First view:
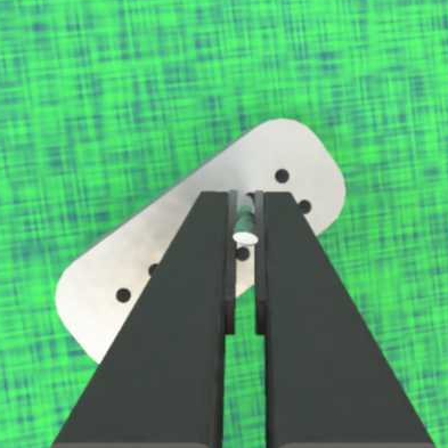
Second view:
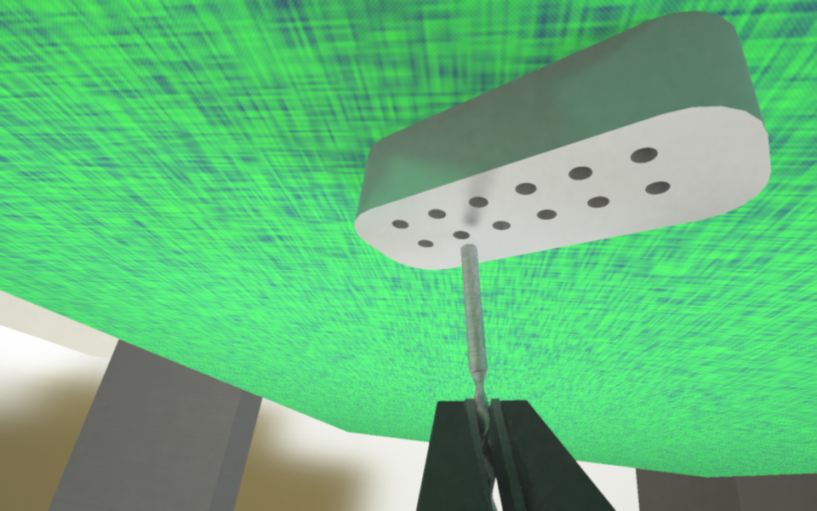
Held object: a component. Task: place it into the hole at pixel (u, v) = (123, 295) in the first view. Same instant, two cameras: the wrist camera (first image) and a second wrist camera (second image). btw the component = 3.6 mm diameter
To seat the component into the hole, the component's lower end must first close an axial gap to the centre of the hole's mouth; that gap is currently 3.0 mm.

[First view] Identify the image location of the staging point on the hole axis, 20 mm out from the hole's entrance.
(116, 318)
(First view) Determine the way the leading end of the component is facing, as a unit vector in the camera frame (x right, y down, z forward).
[-0.02, -0.06, 1.00]
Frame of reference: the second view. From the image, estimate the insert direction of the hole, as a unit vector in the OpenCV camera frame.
[0.12, -0.89, 0.43]
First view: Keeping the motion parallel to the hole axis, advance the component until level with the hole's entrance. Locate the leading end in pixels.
(244, 201)
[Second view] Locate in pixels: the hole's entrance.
(657, 188)
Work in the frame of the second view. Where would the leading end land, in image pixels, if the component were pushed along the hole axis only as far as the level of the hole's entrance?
(469, 234)
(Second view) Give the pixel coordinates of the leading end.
(468, 246)
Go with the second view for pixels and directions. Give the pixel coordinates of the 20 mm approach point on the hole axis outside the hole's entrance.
(673, 297)
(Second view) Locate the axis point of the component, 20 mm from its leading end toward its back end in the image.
(475, 337)
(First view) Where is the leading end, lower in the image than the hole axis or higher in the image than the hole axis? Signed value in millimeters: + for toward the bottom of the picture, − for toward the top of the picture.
-22
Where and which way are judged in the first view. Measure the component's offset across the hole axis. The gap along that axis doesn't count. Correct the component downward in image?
Yes
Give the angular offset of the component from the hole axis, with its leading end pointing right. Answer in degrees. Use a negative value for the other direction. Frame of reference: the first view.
8
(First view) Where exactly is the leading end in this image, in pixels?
(245, 202)
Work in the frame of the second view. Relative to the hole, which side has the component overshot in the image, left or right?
Left
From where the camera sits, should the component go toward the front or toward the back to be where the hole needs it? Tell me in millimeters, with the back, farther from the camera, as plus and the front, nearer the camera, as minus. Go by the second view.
-14 mm
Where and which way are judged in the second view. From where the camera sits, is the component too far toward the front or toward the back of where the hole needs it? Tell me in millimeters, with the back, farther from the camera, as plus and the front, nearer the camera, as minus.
+14 mm
